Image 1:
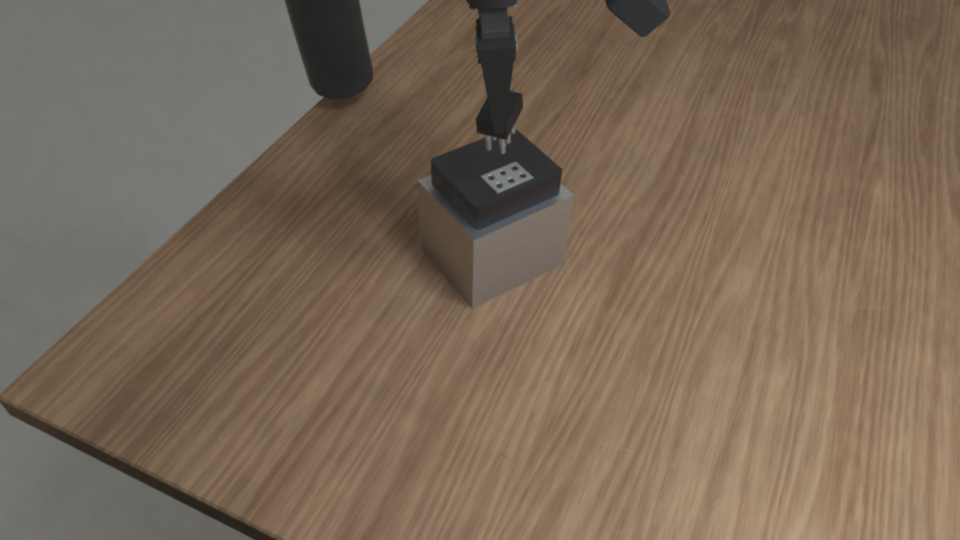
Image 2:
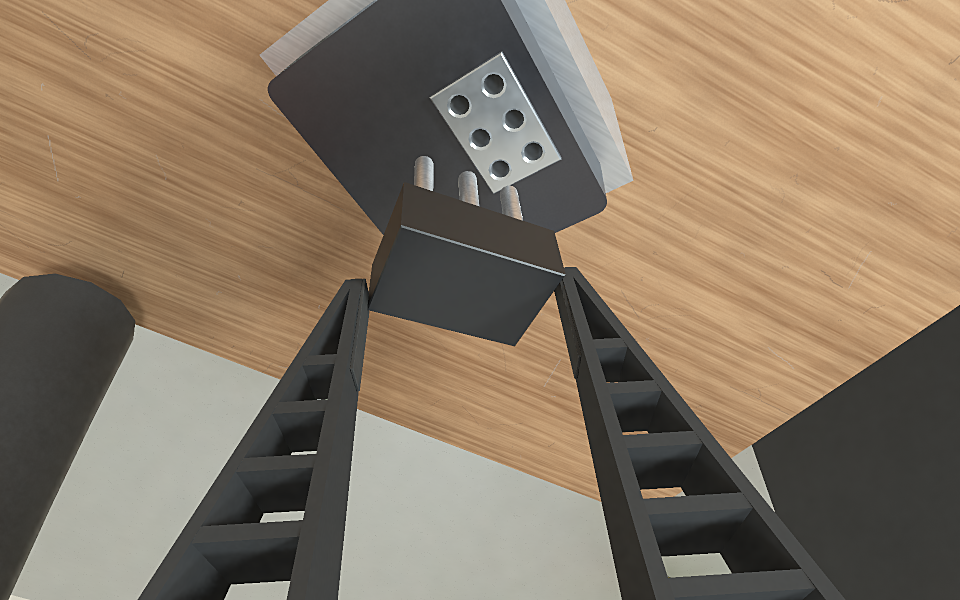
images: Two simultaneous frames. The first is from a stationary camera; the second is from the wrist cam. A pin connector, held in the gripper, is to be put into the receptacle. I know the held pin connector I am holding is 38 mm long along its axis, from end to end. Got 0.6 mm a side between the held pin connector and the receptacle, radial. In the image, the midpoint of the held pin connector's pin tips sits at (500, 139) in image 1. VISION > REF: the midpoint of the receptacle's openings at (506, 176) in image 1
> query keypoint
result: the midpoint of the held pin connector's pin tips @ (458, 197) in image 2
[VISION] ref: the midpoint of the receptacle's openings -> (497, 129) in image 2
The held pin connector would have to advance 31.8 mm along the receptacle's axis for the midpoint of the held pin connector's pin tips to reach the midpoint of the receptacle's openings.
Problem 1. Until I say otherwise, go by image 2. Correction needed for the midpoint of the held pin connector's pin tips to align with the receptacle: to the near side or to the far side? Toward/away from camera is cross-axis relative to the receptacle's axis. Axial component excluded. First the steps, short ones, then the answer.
Image 2: leading end at (458, 197), receptacle at (497, 129)
Image 1: leading end at (500, 139), receptacle at (506, 176)
Let g be the gap along the axis, d the offset away from image 2's camera, and s the offset to the right in image 2
s ≈ -6.7 mm
In image 2 it looks 18.8 mm out along the axis: 0.38 g + 0.92 d + 0.05 s = 18.8
In image 1 it looks 29.3 mm out along the axis: 0.77 g + 0.06 d - 0.63 s = 29.3
Solving: g = 32.0 mm, d = 7.6 mm
Answer: Near side

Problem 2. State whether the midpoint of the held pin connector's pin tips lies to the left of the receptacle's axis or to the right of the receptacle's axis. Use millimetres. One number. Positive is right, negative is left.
-6.7

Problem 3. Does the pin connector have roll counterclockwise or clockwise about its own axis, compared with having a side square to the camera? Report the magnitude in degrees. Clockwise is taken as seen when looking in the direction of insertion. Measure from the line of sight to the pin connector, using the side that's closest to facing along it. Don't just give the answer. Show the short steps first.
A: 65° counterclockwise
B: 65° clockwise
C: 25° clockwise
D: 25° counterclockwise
Across its leading end, its midline runs from (410, 181) to (504, 212)
Square to the camera, that would run from (408, 199) to (509, 194)
So it's rolled about 25° clockwise
Answer: C

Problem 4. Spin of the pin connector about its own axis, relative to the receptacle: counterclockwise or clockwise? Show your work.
Across its leading end, its midline runs from (410, 181) to (504, 212)
Matched to the receptacle, that would run from (429, 159) to (485, 230)
So it's rolled about 34° counterclockwise
Answer: Counterclockwise

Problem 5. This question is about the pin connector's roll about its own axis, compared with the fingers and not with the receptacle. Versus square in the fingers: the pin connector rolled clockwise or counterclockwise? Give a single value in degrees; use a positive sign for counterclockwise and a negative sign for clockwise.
-25

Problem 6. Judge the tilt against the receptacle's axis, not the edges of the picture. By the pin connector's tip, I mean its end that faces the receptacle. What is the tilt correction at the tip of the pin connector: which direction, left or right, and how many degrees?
Right, 9°

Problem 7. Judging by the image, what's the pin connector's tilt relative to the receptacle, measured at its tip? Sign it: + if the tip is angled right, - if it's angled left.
-9°

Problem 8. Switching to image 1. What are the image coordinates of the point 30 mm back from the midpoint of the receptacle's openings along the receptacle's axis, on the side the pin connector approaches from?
(508, 147)

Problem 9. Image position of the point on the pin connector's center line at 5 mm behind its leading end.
(500, 135)

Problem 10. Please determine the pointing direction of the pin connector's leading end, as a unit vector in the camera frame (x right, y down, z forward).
[0.05, 0.56, 0.82]

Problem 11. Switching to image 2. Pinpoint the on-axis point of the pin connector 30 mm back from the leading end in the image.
(463, 270)

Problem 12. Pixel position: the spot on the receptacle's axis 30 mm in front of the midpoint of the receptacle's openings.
(489, 174)

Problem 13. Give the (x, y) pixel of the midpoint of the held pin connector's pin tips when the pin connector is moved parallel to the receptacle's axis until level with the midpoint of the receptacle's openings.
(471, 147)

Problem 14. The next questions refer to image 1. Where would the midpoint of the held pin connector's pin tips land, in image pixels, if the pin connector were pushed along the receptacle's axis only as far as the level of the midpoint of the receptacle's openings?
(499, 170)
